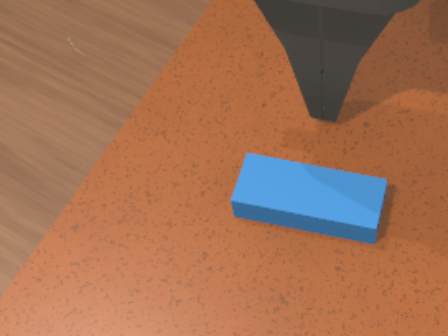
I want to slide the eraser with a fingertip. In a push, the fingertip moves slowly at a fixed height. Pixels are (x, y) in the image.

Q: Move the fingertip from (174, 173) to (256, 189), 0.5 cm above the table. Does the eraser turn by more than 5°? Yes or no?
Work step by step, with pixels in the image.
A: In the image, it goes mostly right.
The center of mass is at (309, 198).
The push's line passes through the center of mass.
Pushing right, through the center of mass, slides it with almost no turn.
Answer: No
